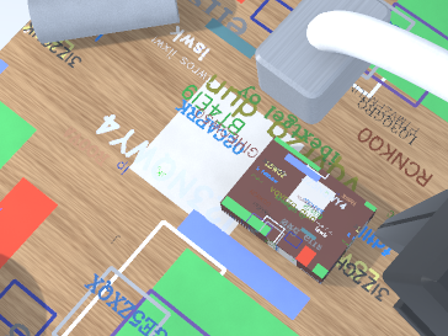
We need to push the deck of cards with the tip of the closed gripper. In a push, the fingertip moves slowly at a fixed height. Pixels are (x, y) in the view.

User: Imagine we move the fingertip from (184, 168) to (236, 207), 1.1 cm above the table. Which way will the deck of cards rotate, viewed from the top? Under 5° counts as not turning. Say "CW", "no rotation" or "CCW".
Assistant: CCW
